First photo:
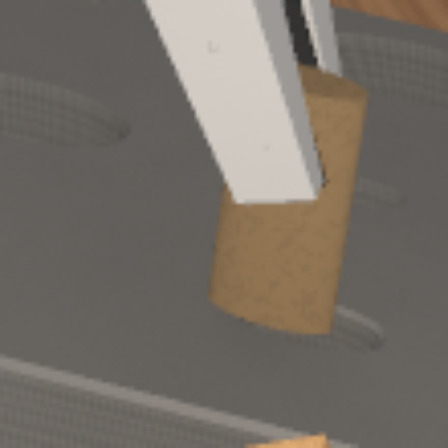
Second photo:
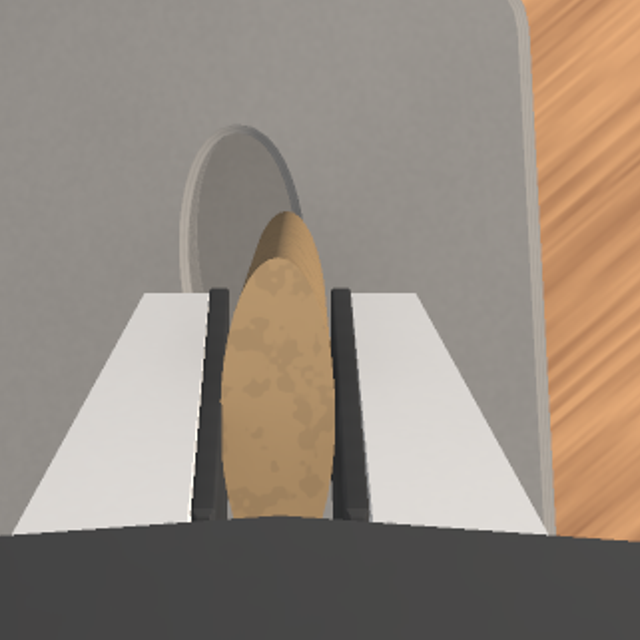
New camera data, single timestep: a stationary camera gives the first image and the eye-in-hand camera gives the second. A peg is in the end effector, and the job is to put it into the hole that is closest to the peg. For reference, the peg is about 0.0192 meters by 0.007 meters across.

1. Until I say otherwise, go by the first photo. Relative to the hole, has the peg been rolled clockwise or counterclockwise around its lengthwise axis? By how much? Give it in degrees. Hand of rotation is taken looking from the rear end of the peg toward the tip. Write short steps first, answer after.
Across its tip, its midline runs from (210, 294) to (330, 329)
Matched to the hole, that would run from (209, 296) to (331, 327)
So it's rolled about 3° clockwise
So: Clockwise, 3 degrees

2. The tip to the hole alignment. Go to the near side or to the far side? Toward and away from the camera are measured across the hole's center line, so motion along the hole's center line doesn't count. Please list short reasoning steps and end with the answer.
Tip at (270, 311), hole at (309, 321)
Gap along the axis ≈ 2.8 mm
Pushed straight in, it lands at (268, 326)
Its miss has a component of 11.5 px to the near side
Scale that way ≈ 4.19 px/mm
Offset = 11.5 / 4.19 = 2.7 mm
So: Far side

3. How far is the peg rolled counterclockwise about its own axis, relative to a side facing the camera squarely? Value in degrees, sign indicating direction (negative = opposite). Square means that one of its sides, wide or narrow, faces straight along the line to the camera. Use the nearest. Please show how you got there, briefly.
Across its tip, its midline runs from (210, 294) to (330, 329)
Square to the camera, that would run from (207, 301) to (332, 321)
So it's rolled about 11° clockwise
So: -11

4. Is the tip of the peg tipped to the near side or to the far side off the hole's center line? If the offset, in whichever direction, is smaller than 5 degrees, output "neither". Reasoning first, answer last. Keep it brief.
If it were straight, the peg would be seen about 52° from end-on
It's seen about 53° from end-on
Its rear end leans 53 - 52 = 1° to the far side, so its tip points to the near side
So: neither

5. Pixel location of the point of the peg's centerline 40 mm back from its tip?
(302, 88)

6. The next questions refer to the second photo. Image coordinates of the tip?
(286, 322)

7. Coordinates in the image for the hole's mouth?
(242, 257)

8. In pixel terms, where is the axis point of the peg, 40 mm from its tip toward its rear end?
(278, 411)

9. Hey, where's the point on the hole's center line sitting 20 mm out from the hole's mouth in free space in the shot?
(235, 283)

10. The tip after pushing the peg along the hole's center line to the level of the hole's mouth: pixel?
(286, 318)

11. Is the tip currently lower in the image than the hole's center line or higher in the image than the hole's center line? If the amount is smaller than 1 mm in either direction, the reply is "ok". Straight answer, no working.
Lower
